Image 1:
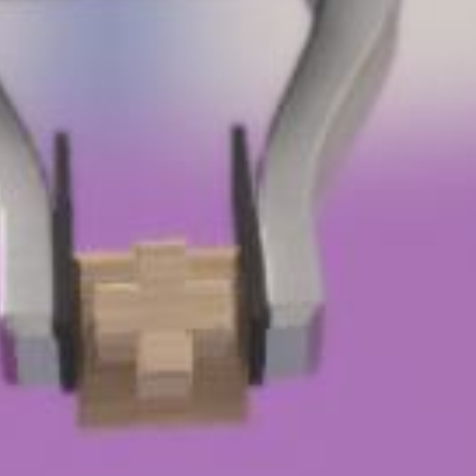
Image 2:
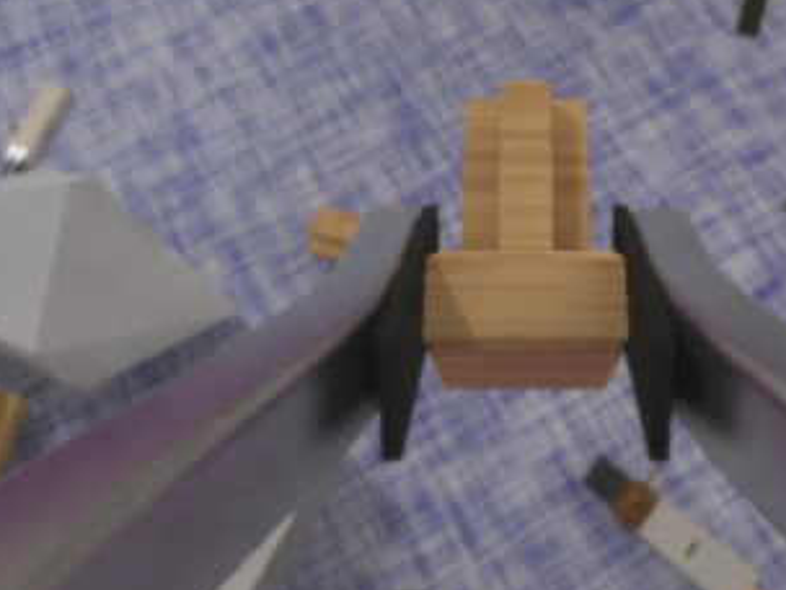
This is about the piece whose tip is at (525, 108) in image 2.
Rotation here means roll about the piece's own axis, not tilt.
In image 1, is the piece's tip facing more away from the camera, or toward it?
toward
